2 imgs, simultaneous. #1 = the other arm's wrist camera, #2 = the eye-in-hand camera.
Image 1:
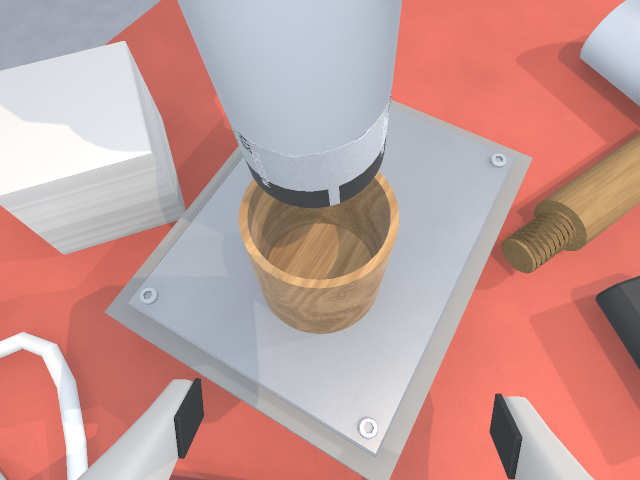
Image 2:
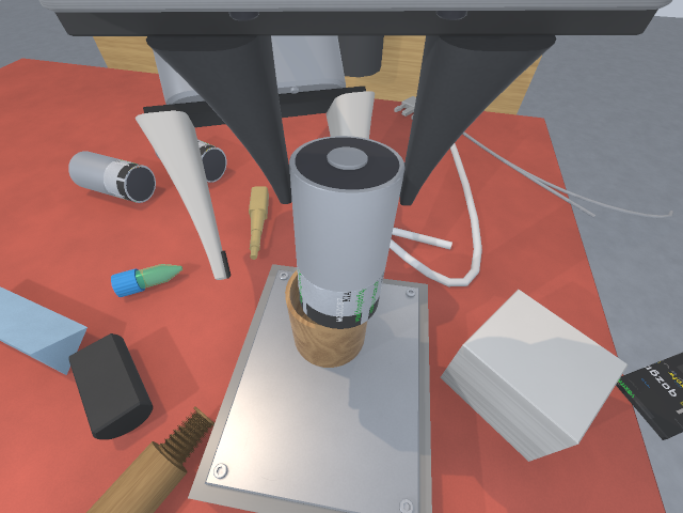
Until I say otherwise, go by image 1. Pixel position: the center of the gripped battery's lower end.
(314, 146)

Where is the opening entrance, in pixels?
(318, 212)

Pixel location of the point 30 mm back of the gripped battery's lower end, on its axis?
(301, 50)

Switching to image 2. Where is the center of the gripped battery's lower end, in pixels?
(339, 295)

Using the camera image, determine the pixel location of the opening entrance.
(328, 291)

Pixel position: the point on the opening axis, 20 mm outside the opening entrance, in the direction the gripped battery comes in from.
(327, 264)

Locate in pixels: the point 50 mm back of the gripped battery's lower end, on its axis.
(345, 193)

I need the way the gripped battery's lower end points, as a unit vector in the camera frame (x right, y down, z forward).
[-0.03, 0.70, 0.71]

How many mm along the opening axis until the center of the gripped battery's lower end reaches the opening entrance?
11.9 mm

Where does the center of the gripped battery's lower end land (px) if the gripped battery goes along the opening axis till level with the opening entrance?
(338, 310)

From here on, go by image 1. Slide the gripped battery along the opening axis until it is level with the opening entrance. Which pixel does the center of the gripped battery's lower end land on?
(315, 174)

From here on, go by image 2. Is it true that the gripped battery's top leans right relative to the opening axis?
yes

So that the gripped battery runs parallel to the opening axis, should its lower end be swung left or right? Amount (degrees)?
right, 1.7°

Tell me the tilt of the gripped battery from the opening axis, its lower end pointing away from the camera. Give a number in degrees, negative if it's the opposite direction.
-5.7

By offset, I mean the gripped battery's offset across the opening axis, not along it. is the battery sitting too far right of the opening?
yes

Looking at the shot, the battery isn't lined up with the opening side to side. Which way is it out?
Right

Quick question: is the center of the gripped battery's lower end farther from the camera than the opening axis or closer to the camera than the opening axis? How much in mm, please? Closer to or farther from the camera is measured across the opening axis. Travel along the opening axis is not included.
closer, 10.4 mm

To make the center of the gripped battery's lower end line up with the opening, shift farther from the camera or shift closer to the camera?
farther
